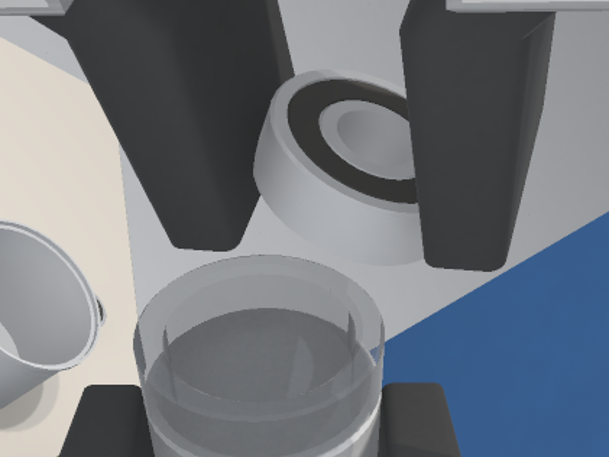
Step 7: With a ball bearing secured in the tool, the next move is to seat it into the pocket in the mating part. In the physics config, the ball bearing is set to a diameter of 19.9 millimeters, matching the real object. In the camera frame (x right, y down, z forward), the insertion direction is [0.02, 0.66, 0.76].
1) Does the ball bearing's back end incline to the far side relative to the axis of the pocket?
no
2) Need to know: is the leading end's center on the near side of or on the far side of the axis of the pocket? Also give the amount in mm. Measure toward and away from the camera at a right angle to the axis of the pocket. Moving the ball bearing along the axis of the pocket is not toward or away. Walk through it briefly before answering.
Leading end at (353, 189), pocket at (258, 328)
Gap along the axis ≈ 15.1 mm
Pushed straight in, it lands at (350, 312)
Its miss has a component of 14.2 px to the far side
Scale that way ≈ 6.09 px/mm
Offset = 14.2 / 6.09 = 2.3 mm
=> far side, 2.3 mm
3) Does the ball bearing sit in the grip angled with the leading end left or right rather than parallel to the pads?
left
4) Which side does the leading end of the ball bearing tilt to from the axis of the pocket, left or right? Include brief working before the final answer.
Leading end at (353, 189)
10 mm back along its center line: (392, 101)
If it were straight, that would be at (355, 89)
The difference has a component of 36.6 px right
At about 11.4 px/mm, that's 36.6 / 11.4 = 3.2 mm
Its back end leans asin(3.2 / 10) = 19° that way, so its leading end points left
=> left
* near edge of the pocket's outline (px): (257, 396)
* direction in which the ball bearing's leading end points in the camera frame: [-0.31, 0.54, 0.78]
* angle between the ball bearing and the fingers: 29°
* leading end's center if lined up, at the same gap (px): (250, 205)
